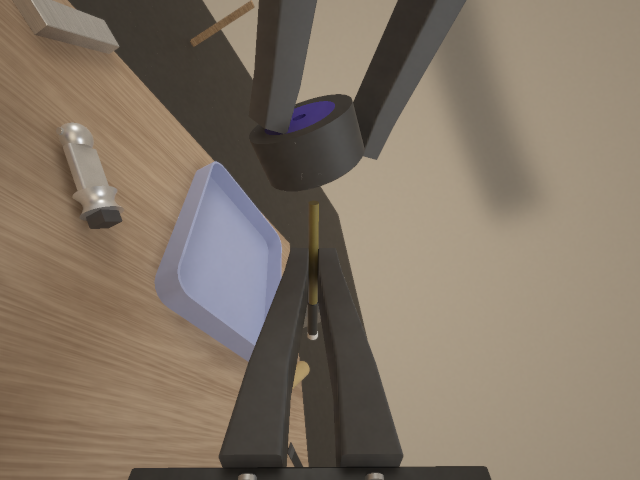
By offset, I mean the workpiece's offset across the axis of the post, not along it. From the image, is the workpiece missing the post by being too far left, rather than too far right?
No

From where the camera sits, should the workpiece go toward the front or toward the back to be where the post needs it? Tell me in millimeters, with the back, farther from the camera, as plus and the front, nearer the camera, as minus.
+2.3 mm

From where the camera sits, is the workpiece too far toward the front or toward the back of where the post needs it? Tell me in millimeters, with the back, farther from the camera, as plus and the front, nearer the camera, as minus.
-2.3 mm

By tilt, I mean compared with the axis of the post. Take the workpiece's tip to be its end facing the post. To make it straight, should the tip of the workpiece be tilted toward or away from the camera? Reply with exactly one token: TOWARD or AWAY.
TOWARD

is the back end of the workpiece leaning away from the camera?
no

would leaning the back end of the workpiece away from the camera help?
yes

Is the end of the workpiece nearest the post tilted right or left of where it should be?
right

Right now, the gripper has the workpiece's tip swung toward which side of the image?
Right
